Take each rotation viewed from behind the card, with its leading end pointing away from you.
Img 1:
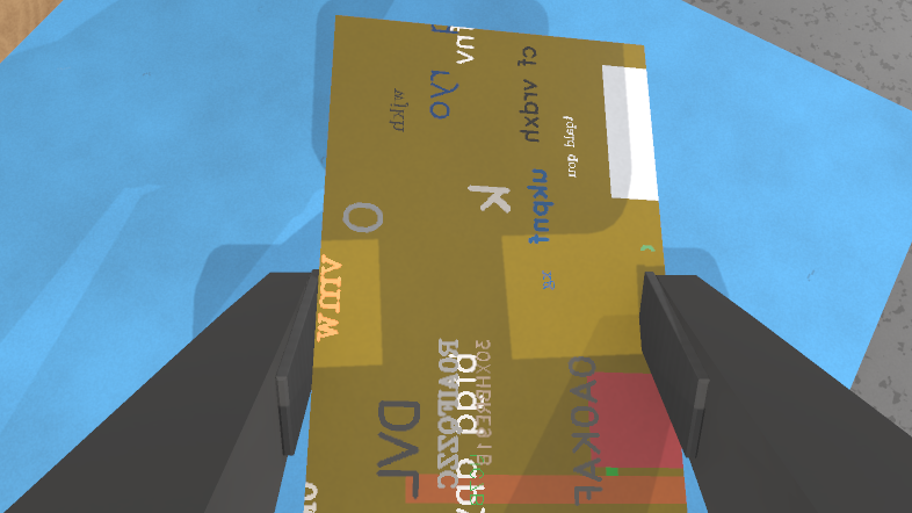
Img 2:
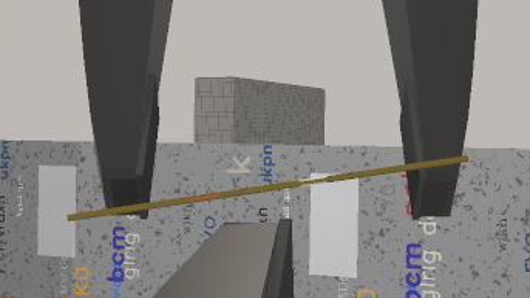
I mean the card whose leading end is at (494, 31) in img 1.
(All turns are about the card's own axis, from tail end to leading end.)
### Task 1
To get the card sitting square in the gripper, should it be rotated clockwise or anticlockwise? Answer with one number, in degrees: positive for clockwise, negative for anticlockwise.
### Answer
-9
